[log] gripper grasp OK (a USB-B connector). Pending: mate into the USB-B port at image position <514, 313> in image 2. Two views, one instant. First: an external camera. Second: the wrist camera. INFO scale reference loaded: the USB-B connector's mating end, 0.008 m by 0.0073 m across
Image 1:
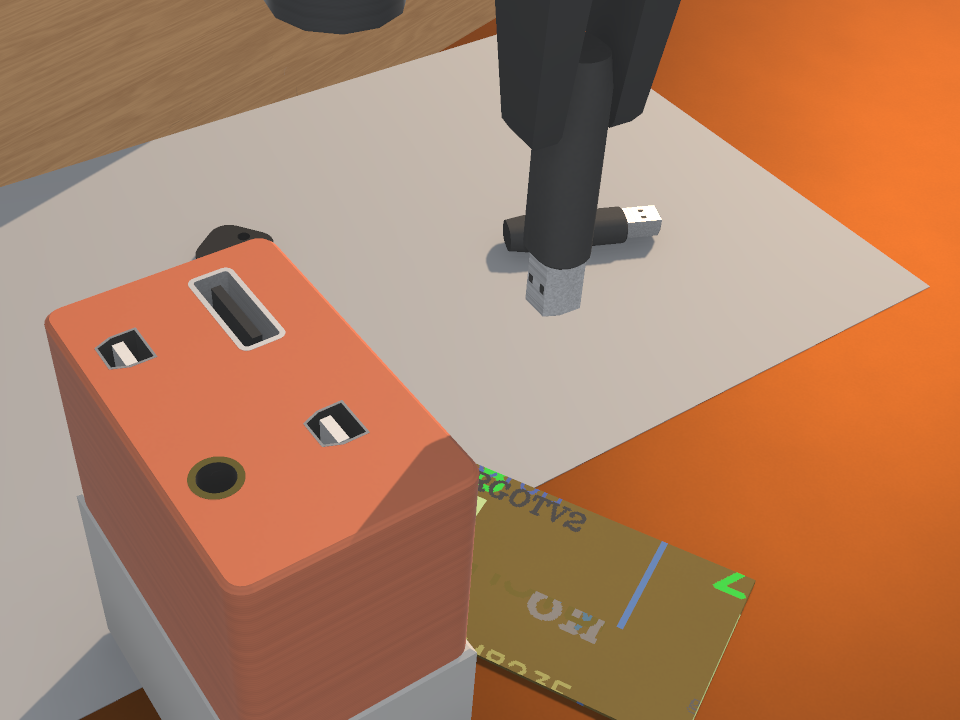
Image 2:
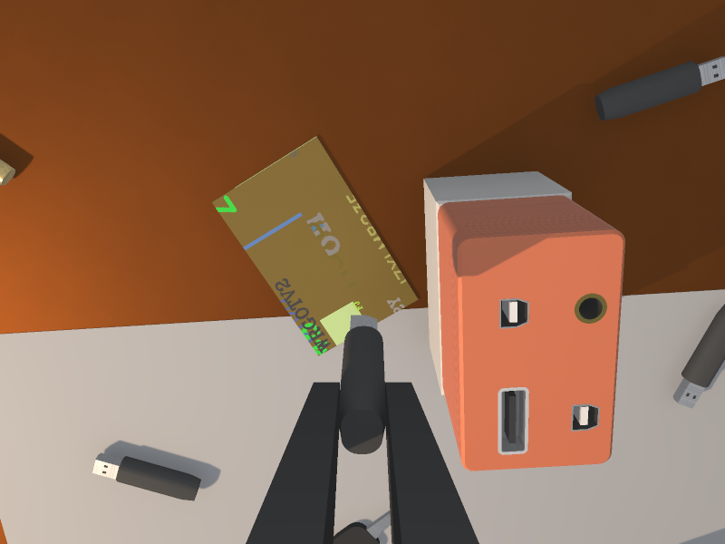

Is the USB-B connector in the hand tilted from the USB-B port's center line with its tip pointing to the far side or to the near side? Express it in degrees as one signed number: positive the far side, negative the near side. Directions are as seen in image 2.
-1
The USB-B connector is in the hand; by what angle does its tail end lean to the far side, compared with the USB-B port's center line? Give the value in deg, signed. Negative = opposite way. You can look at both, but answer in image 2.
1
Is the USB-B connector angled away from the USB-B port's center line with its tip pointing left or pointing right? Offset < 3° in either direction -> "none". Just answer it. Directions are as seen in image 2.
none
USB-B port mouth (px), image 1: (334, 425)
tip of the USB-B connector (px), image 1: (550, 302)
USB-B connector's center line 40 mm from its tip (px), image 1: (572, 108)
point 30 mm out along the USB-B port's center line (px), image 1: (330, 291)
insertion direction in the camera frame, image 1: [-0.05, 0.73, 0.68]
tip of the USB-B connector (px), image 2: (364, 328)
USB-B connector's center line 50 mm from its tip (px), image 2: (361, 429)
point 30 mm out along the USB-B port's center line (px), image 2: (541, 358)
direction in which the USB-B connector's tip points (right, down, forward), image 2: [0.01, -0.33, 0.94]
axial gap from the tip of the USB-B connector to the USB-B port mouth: 10 mm
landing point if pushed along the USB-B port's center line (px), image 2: (364, 315)
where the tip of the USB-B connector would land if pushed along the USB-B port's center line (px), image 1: (545, 342)
